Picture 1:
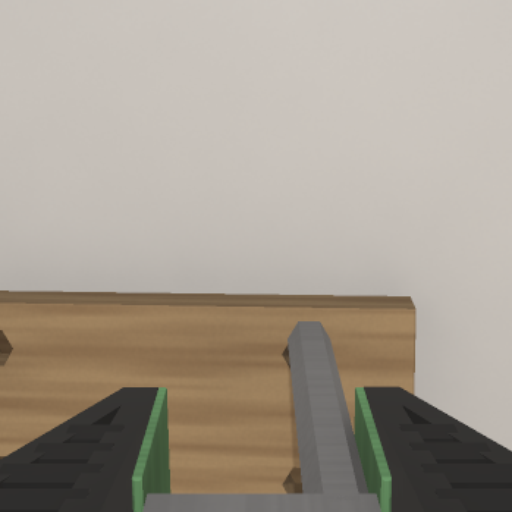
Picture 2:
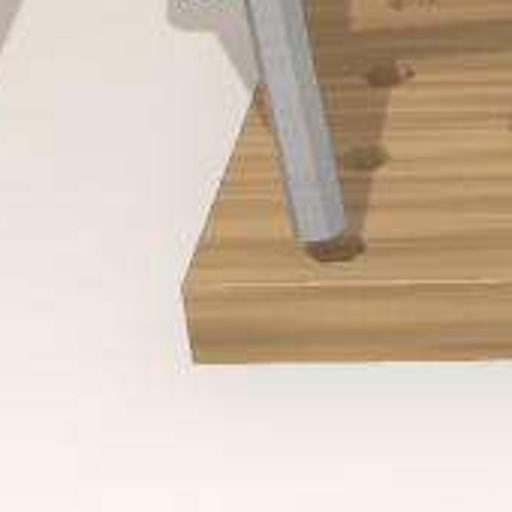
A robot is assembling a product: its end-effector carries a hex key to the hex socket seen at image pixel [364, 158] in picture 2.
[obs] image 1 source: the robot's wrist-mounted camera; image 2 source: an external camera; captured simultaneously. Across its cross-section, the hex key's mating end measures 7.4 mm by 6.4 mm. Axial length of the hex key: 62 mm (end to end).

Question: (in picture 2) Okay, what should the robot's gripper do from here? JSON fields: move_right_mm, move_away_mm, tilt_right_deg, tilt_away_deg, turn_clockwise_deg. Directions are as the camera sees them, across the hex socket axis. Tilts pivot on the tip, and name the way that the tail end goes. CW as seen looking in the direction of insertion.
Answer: {"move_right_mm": 7.3, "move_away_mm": 28.6, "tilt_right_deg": 4, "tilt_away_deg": -7, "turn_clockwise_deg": 0}
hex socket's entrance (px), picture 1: (303, 485)
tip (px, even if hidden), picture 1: (308, 337)
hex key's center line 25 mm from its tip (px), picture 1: (319, 397)
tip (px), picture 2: (320, 233)
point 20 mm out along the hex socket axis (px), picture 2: (349, 31)
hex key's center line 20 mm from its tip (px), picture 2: (291, 94)
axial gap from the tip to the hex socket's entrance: 5.1 mm
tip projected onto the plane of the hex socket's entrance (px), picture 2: (324, 266)
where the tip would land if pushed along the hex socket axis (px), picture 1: (309, 331)

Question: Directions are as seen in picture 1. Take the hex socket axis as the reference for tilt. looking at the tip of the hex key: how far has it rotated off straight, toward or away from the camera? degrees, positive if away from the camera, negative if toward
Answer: -5.4°

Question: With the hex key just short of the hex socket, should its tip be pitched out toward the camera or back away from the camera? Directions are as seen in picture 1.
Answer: Back away from the camera
